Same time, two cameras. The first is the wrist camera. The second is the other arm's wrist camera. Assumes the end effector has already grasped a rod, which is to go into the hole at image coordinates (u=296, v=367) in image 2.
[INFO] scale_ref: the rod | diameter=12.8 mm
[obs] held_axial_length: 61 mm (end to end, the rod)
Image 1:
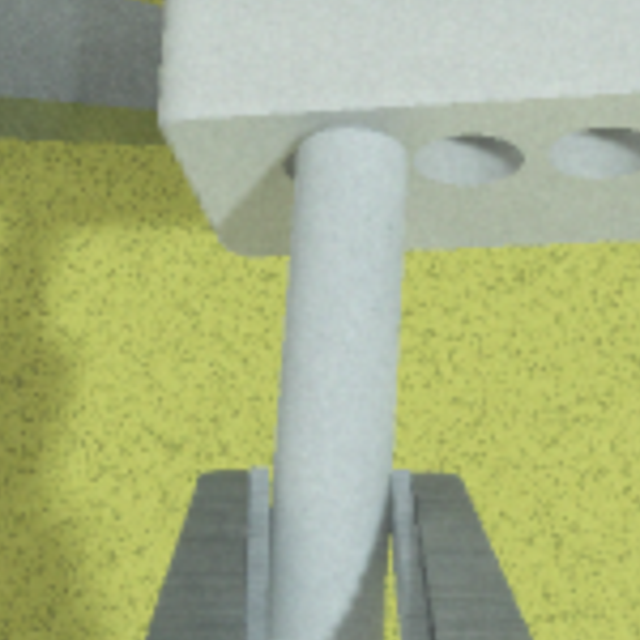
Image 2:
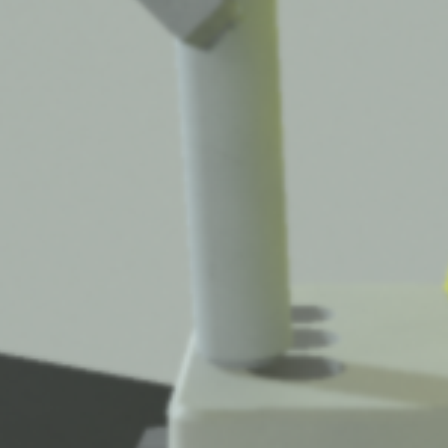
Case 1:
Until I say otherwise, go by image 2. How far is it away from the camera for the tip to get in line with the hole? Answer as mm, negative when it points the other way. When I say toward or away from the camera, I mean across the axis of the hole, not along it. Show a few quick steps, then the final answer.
Image 2: tip at (244, 357), hole at (296, 367)
Image 1: tip at (353, 144), hole at (336, 167)
Let g be the gap along the axis, d the offset away from image 2's camera, and s the offset to the right in image 2
s ≈ -6.8 mm
In image 2 it looks 1.3 mm out along the axis: 0.96 g + 0.26 d + 0.01 s = 1.3
In image 1 it looks 1.8 mm across the axis (right is positive): 0.98 d + 0.18 s = 1.8
Solving: g = 0.6 mm, d = 3.1 mm
=> -3.1
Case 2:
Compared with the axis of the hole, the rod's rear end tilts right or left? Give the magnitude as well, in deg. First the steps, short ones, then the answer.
Tip at (244, 357)
30 mm back along its center line: (232, 131)
If it were straight, that would be at (241, 130)
The difference has a component of 8.7 px left
At about 7.88 px/mm, that's 8.7 / 7.88 = 1.1 mm
Its rear end leans asin(1.1 / 30) = 2° that way, so its tip points right
=> left, 2°
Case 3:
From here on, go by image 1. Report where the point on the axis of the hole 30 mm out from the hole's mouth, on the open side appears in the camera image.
(331, 405)
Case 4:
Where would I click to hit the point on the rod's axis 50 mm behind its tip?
(326, 562)
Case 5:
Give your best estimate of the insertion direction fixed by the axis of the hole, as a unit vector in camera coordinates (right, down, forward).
[0.03, -0.93, 0.36]
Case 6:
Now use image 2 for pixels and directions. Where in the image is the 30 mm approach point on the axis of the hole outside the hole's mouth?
(294, 135)
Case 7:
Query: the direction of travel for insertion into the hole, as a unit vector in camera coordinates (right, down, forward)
[0.01, 0.98, 0.22]
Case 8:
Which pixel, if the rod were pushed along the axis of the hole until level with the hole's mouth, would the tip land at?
(244, 361)
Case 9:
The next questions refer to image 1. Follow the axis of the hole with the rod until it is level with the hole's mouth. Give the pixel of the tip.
(353, 140)
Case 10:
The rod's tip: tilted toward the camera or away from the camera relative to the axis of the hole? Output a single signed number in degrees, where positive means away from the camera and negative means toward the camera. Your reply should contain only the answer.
2
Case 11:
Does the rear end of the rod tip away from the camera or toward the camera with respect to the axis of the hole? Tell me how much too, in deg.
toward, 2°
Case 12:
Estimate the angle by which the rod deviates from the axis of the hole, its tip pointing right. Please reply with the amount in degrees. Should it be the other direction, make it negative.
2
